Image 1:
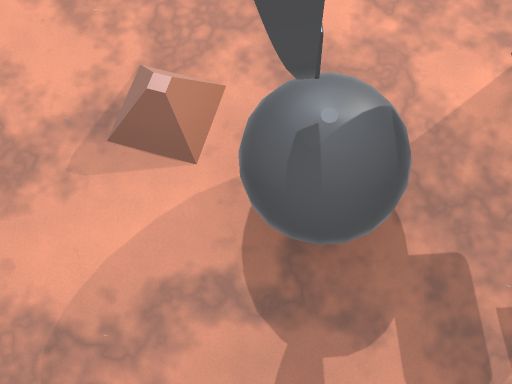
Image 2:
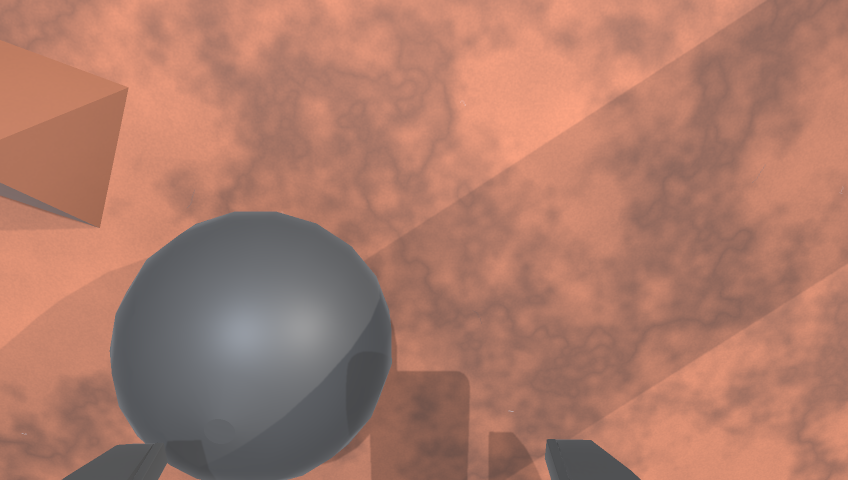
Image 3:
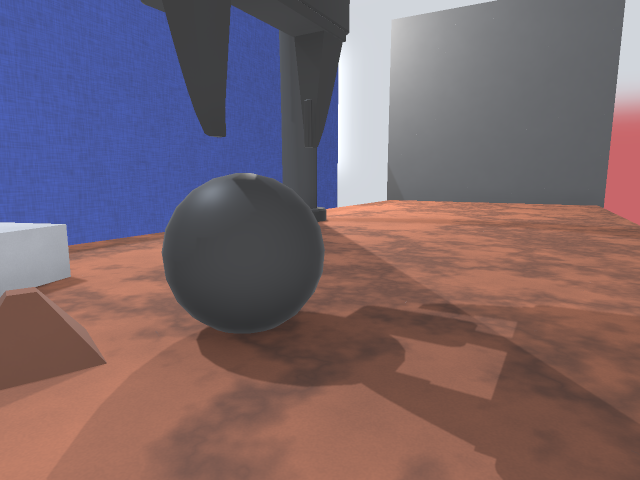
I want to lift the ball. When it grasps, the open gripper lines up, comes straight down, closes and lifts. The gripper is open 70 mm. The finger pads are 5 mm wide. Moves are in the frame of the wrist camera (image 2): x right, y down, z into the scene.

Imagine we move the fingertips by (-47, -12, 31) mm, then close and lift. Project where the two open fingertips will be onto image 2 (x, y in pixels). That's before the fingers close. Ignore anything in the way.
(25, 354) and (321, 352)

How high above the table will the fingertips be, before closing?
53 mm

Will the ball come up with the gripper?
No.
